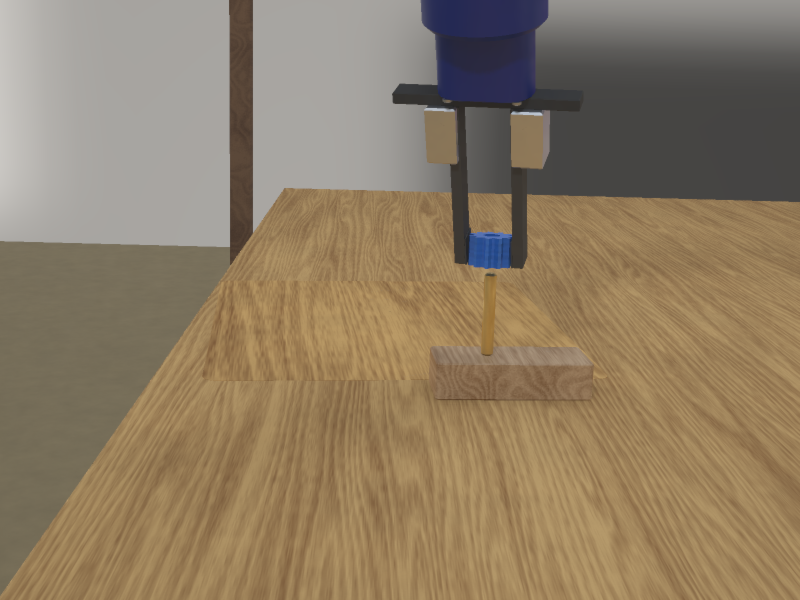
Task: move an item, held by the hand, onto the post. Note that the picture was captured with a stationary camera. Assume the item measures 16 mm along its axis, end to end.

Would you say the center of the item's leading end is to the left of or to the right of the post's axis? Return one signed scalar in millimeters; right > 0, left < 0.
-0.4

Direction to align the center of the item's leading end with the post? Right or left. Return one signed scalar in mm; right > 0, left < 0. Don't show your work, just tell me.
0.4

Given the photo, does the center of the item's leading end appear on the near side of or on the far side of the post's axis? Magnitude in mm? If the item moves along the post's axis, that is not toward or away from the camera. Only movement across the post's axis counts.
Can't tell exactly from this view: somewhere between 4.0 mm to the near side and 8.0 mm to the far side. I'd look again from closer, or from another side.

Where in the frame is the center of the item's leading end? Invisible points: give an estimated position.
[490, 264]

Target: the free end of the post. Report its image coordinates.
[490, 272]

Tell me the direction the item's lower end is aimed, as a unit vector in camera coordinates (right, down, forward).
[-0.03, 0.98, 0.22]

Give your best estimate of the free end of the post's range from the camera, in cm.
60.0 cm

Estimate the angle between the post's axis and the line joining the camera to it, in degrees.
79°

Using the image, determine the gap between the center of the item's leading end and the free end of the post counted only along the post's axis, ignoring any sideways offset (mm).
4.8 mm

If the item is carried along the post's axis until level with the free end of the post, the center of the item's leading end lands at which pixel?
[490, 273]

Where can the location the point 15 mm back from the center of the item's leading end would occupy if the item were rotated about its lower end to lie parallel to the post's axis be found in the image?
[491, 237]

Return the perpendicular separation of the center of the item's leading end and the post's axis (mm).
2.2 mm
